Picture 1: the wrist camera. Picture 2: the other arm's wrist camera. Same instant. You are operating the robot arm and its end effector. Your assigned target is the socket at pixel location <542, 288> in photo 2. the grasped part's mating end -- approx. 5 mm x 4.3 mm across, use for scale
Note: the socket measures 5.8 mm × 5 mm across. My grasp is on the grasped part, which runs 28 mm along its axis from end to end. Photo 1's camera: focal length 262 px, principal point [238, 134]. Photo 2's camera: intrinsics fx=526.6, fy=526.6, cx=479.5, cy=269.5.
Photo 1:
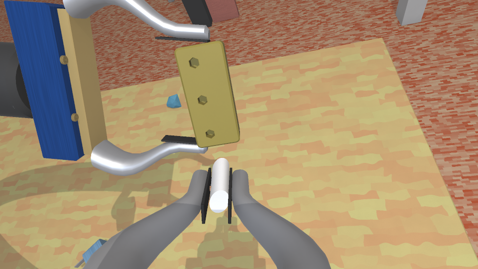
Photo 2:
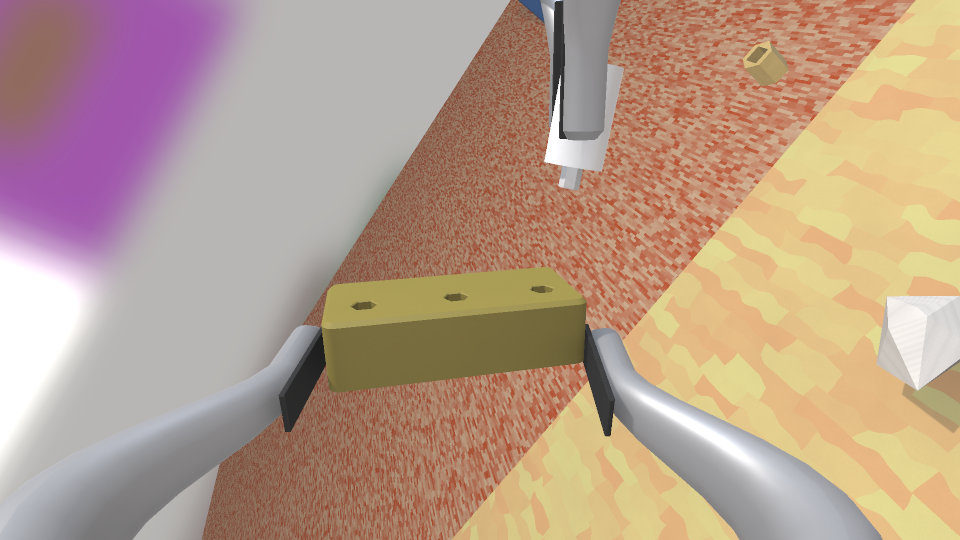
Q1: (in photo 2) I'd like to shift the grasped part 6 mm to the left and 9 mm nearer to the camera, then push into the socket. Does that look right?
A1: Not yet. Tilt the grasped part's back end 9 degrees to the left and 3 degrees nearer to the camera, pivoting on its tip. Turn it 22 degrees anticlockwise, as seen from its back end. Then make that move, and push it straight in.
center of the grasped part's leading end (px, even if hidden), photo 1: [221, 162]
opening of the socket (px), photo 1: [210, 134]
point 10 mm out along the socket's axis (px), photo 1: [208, 140]
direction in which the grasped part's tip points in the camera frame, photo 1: [-0.03, -0.52, 0.86]
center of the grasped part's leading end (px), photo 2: [568, 188]
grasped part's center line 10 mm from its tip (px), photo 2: [576, 146]
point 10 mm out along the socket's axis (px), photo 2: [543, 248]
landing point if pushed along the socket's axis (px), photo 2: [565, 277]
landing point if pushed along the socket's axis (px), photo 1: [223, 145]
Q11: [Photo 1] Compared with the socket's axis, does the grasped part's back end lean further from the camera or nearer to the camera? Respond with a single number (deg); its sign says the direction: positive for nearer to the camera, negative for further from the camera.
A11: -9
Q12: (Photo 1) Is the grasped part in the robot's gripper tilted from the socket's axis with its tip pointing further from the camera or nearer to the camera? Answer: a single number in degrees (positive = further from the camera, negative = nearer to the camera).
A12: -9
